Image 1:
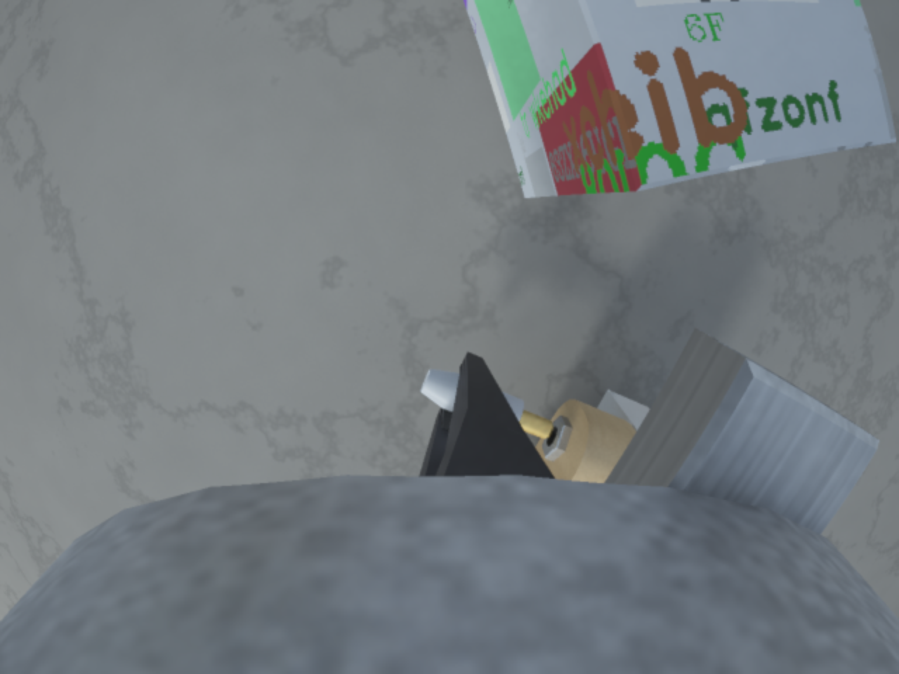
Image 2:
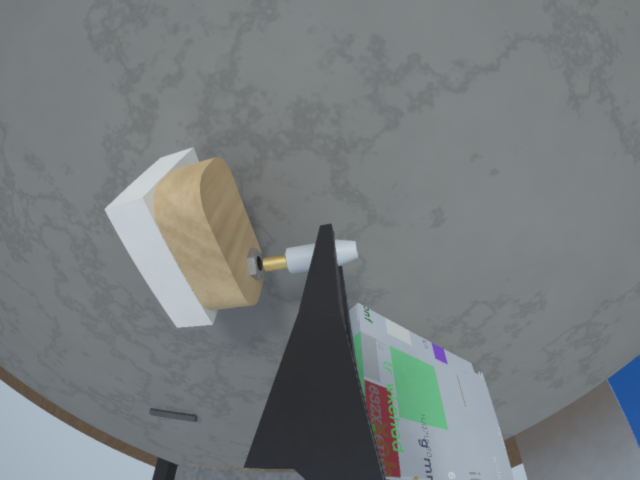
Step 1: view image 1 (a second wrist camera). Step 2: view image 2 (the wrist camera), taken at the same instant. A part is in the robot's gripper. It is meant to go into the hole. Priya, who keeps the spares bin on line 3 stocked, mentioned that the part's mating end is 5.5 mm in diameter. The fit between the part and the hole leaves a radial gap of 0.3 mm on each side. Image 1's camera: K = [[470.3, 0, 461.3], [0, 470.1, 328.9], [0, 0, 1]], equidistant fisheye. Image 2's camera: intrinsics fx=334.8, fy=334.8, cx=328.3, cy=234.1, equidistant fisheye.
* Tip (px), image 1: (550, 430)
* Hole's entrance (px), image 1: (552, 436)
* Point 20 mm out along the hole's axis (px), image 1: (488, 411)
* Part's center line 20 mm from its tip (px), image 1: (485, 405)
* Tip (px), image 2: (263, 265)
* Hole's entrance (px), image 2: (259, 263)
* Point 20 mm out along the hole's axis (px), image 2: (307, 255)
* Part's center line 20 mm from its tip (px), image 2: (311, 257)
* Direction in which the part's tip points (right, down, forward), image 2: [-0.98, 0.17, 0.12]
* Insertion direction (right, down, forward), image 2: [-0.98, 0.17, 0.12]
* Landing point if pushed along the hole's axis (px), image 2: (260, 265)
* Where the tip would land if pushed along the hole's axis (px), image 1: (554, 432)
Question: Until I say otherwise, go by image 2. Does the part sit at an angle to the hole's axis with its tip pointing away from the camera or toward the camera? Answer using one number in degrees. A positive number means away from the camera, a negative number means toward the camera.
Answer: 0
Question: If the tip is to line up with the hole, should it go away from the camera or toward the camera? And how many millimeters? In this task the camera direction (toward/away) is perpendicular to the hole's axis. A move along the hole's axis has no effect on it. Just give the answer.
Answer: Toward, 1 mm
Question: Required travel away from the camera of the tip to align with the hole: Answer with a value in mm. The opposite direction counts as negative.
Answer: -1
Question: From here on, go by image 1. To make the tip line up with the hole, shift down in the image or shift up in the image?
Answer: Down
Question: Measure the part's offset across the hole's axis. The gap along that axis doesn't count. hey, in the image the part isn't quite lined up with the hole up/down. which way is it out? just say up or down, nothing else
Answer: up
